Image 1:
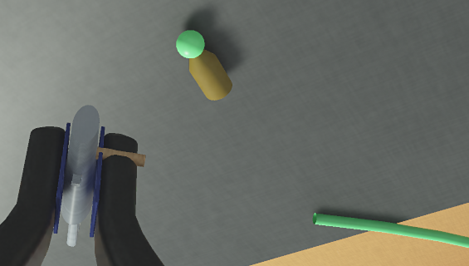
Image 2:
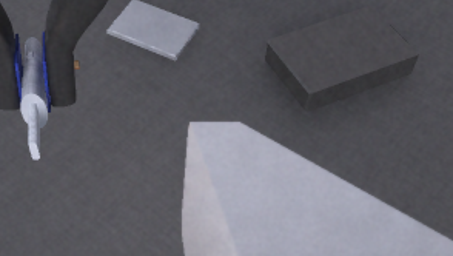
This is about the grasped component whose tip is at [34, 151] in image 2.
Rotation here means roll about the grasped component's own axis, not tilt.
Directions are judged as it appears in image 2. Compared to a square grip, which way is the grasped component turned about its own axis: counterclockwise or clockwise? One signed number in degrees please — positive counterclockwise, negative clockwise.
4.7
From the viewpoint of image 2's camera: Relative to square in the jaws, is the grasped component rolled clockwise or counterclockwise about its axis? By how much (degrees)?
Counterclockwise, 4.7°
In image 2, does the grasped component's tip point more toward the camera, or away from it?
Toward
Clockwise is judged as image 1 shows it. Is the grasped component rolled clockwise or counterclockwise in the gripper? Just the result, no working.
Clockwise
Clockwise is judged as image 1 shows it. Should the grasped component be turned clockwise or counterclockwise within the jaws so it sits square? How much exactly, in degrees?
Counterclockwise, 4.7°
